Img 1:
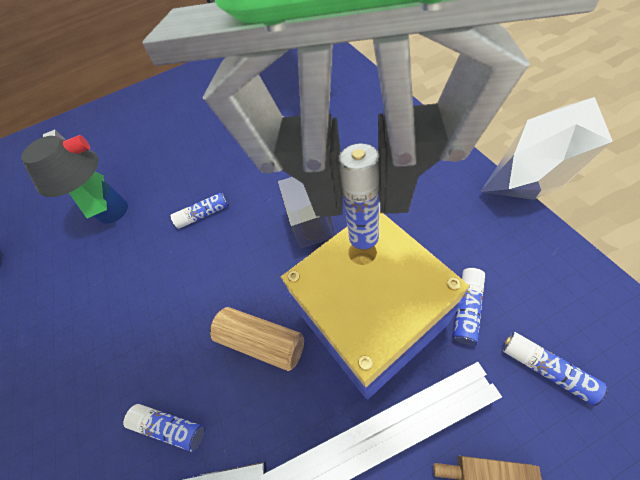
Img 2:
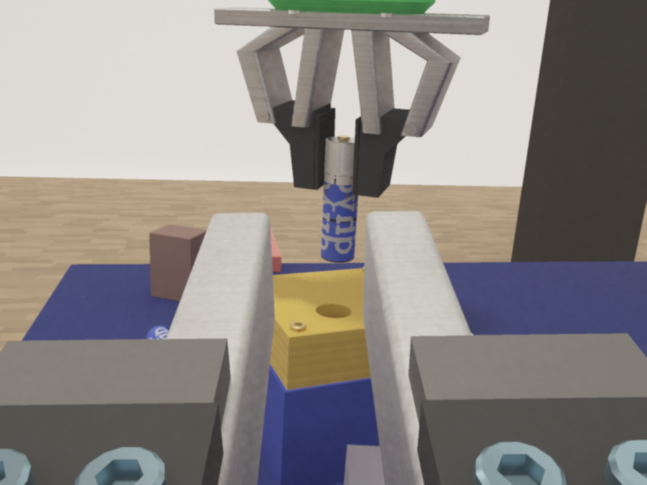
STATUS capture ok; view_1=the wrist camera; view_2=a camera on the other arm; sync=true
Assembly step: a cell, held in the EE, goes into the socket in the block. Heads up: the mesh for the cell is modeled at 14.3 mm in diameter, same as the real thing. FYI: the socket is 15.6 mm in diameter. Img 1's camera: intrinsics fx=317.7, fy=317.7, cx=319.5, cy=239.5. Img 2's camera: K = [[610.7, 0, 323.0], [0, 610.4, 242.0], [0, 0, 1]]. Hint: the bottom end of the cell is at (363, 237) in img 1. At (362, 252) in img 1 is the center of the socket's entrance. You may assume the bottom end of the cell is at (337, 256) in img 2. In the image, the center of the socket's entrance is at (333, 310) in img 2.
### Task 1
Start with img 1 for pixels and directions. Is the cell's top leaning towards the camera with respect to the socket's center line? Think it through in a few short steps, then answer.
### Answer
Lower end at (363, 237)
50 mm back along its center line: (358, 155)
If it were straight, that would be at (360, 163)
The difference has a component of 7.7 px away from the camera
At about 2.07 px/mm, that's 7.7 / 2.07 = 3.7 mm
Its top leans asin(3.7 / 50) = 4° that way, so its lower end points towards the camera
=> no
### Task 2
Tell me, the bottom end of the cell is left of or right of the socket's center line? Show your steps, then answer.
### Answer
Lower end at (363, 237), socket at (362, 252)
Gap along the axis ≈ 22.7 mm
Pushed straight in, it lands at (364, 259)
Its miss has a component of 2.1 px right
Scale that way ≈ 1.85 px/mm
Offset = 2.1 / 1.85 = 1.1 mm
=> right
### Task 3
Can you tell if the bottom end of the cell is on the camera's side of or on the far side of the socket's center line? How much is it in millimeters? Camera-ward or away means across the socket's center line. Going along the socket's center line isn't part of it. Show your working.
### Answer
Img 1: lower end at (363, 237), socket at (362, 252)
Img 2: lower end at (337, 256), socket at (333, 310)
Let g be the gap along the axis, d the offset away from img 1's camera, and s the offset to the right in img 1
s ≈ 1.1 mm
In img 1 it looks 6.9 mm out along the axis: 0.48 g + 0.88 d - 0.01 s = 6.9
In img 2 it looks 22.7 mm out along the axis: 0.92 g - 0.37 d + 0.1 s = 22.7
Solving: g = 22.7 mm, d = -4.5 mm
=> camera's side, 4.5 mm
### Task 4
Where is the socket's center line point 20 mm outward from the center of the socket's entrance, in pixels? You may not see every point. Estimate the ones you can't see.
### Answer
(361, 232)
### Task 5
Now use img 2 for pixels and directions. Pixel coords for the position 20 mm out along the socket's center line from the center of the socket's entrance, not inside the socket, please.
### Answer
(336, 266)
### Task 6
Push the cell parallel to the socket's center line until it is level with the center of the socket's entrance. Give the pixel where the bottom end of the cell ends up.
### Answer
(334, 306)
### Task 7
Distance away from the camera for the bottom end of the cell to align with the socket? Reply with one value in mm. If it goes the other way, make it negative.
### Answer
-4.7
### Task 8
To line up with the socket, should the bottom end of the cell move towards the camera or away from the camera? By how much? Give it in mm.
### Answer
towards, 4.7 mm
